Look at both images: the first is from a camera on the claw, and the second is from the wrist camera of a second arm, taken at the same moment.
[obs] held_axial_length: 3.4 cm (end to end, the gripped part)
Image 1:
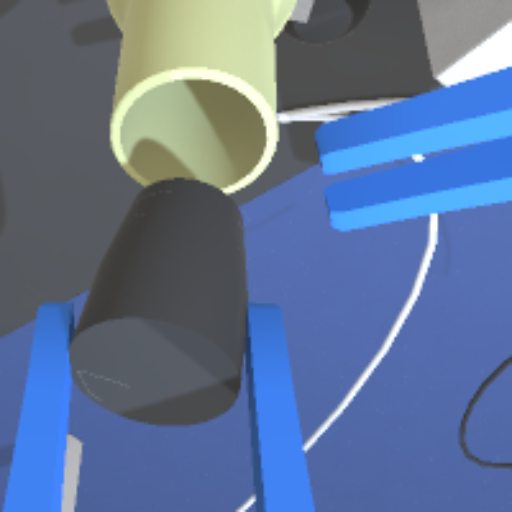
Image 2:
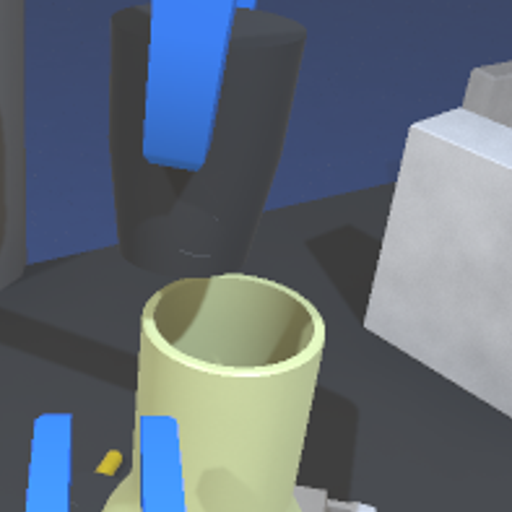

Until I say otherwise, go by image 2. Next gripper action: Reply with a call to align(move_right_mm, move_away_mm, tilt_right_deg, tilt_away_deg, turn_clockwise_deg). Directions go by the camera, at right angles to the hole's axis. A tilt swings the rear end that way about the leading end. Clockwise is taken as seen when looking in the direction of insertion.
align(9.1, -1.5, -1, -7, 0)
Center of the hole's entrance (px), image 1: (192, 139)
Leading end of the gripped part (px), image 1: (186, 221)
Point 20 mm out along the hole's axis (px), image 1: (188, 220)
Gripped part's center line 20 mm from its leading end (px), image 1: (167, 308)
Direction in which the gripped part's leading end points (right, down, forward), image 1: [0.20, -0.75, 0.63]
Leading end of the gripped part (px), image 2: (182, 250)
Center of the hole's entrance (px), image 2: (233, 319)
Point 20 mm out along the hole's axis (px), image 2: (248, 207)
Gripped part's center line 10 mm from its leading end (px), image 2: (189, 188)
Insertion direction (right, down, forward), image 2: [-0.01, 0.77, 0.64]
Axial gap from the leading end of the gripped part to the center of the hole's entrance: 10.8 mm
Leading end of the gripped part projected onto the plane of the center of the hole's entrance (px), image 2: (177, 309)
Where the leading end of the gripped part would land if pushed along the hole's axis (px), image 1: (188, 179)

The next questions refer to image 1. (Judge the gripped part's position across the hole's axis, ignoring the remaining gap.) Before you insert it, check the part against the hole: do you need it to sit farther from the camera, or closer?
Closer
